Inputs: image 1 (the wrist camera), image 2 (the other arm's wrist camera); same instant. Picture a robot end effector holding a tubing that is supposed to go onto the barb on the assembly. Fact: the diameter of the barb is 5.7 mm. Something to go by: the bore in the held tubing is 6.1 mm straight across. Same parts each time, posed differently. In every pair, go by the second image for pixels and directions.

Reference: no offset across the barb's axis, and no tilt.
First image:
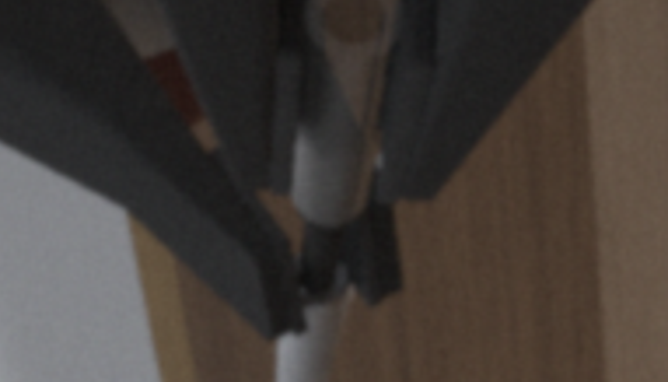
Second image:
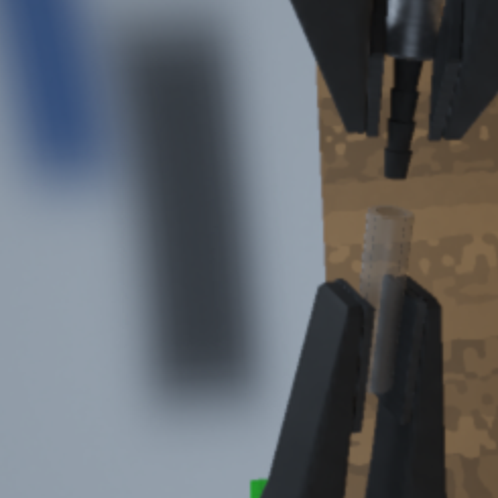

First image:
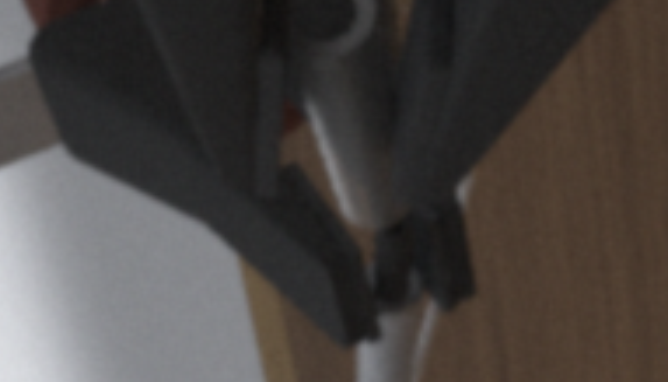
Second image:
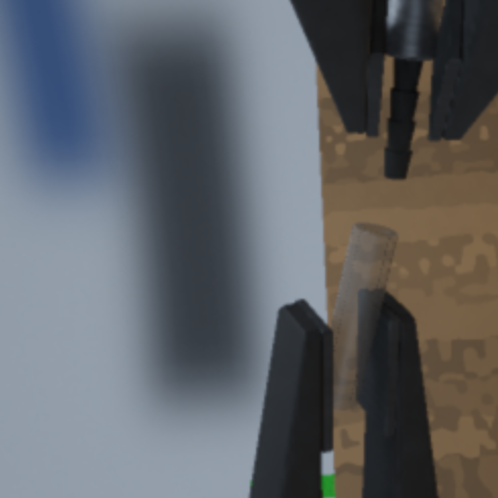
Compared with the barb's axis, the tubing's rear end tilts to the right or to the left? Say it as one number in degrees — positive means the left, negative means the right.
7
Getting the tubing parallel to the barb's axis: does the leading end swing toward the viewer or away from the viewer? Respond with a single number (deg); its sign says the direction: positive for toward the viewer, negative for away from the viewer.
4
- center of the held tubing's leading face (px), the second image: (376, 229)
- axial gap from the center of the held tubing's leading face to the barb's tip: 11.1 mm

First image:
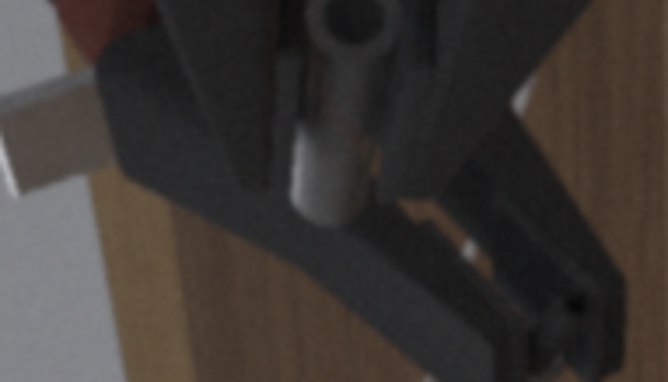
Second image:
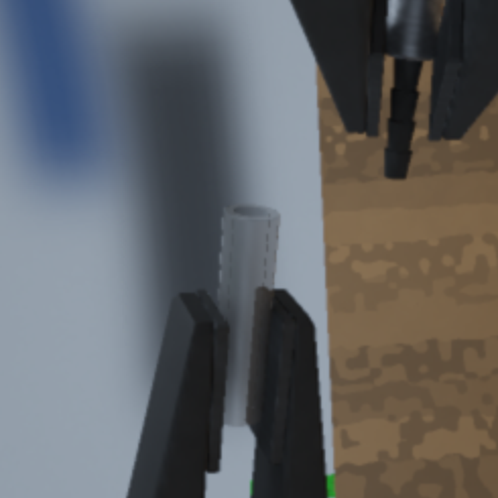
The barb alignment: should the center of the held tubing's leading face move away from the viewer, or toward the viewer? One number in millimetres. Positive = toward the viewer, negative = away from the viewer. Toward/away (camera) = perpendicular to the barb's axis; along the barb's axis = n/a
-23.4
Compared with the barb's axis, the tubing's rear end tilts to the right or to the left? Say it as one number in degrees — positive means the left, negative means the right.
2
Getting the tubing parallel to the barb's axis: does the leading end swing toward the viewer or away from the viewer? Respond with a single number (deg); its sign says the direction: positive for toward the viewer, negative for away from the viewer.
1
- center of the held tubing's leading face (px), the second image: (252, 211)
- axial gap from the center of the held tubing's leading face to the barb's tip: 2.3 mm

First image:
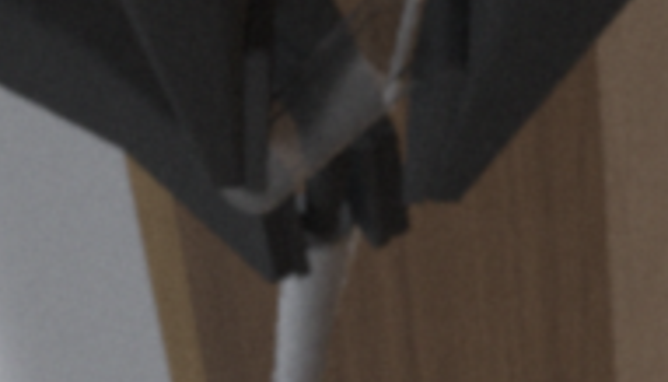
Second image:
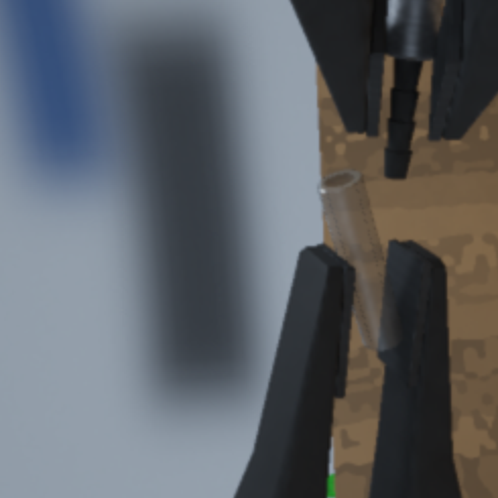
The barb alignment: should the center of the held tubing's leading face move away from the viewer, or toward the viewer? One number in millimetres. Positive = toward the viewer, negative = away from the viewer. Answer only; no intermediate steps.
0.1
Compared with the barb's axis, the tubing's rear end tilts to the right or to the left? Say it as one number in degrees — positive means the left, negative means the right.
-19
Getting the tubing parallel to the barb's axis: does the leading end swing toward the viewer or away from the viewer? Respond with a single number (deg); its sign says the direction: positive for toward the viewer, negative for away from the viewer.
-10
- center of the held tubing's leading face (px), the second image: (339, 180)
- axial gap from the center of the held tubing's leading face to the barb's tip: 1.8 mm

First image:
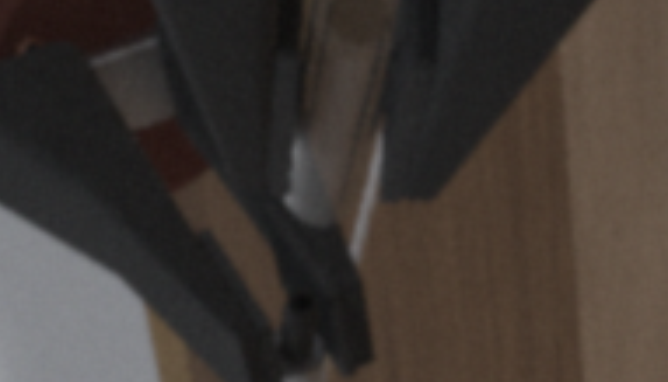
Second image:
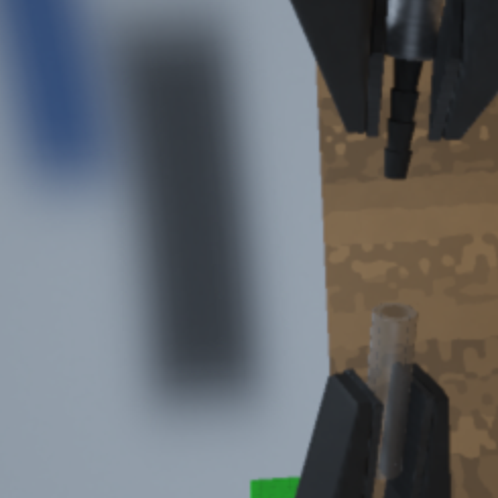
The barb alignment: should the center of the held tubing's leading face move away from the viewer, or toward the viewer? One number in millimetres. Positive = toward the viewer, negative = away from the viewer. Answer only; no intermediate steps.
-3.8
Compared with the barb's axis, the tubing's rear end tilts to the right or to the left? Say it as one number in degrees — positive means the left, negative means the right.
-2
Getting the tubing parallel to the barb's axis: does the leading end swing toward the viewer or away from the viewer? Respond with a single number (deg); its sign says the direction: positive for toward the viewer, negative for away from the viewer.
-1
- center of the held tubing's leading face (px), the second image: (395, 311)
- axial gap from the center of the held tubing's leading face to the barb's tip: 27.1 mm

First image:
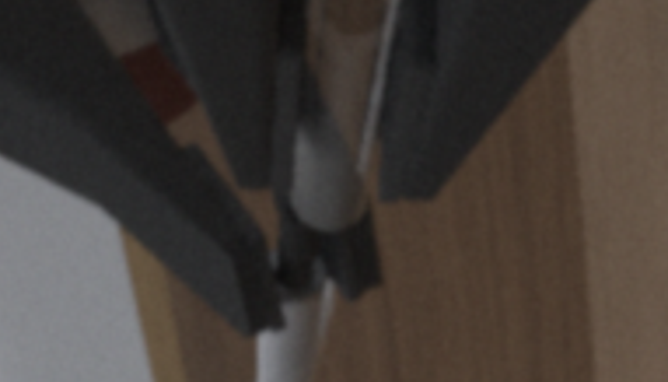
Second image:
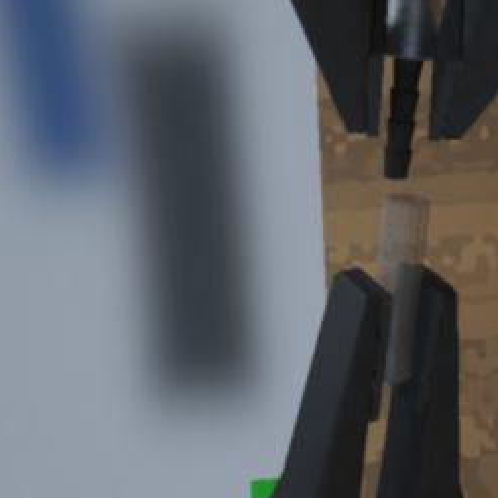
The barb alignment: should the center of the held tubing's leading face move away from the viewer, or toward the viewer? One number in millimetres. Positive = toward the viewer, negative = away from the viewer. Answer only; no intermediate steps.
1.8
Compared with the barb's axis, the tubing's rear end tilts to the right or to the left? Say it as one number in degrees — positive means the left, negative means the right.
-1
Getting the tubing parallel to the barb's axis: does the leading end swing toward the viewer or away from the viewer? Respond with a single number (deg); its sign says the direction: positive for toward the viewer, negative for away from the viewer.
2
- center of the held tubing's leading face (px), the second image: (406, 198)
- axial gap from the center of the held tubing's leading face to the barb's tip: 4.5 mm
